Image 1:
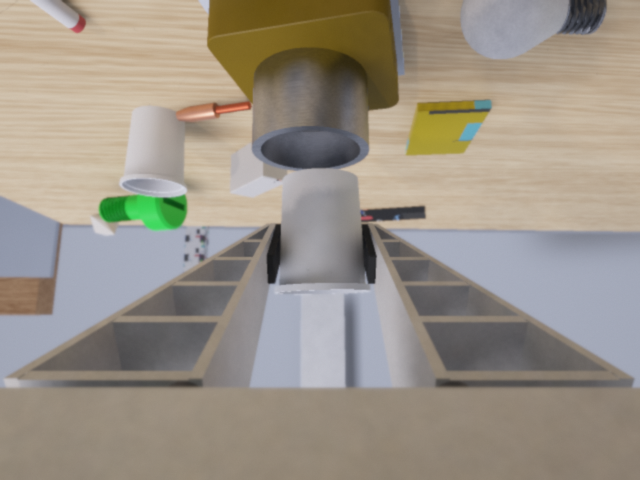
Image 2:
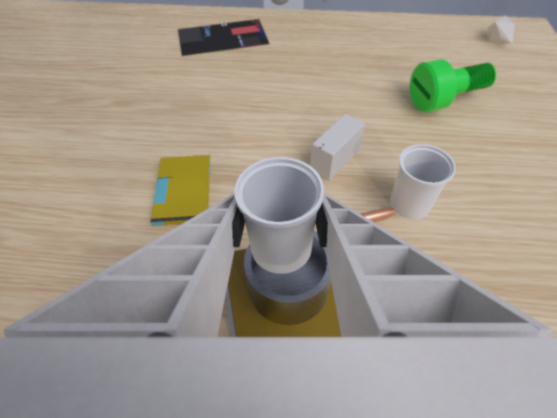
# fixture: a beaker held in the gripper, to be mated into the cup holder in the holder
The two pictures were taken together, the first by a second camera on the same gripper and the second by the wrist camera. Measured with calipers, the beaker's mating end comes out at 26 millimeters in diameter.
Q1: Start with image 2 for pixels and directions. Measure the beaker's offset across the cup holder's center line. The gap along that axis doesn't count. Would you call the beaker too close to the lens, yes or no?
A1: No
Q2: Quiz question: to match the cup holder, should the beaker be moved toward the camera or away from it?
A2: Toward it
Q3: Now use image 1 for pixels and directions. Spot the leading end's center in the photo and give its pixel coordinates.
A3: (320, 180)
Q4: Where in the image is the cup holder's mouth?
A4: (310, 151)
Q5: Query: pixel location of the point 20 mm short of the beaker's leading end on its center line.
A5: (321, 237)
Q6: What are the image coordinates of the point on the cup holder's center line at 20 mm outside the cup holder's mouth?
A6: (310, 207)
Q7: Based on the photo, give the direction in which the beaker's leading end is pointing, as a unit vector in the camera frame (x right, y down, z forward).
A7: [-0.02, -0.99, 0.17]
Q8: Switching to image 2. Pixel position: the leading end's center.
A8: (281, 246)
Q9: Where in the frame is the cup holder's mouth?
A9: (288, 260)
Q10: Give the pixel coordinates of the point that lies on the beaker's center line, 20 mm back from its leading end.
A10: (280, 219)
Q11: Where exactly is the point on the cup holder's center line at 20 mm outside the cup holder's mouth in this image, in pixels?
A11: (289, 236)
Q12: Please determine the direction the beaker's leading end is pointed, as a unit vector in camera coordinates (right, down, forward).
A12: [0.02, 0.63, 0.78]
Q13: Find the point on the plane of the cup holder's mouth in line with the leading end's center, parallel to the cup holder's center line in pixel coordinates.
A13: (281, 258)
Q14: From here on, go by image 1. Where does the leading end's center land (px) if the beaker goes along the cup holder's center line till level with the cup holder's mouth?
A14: (320, 152)
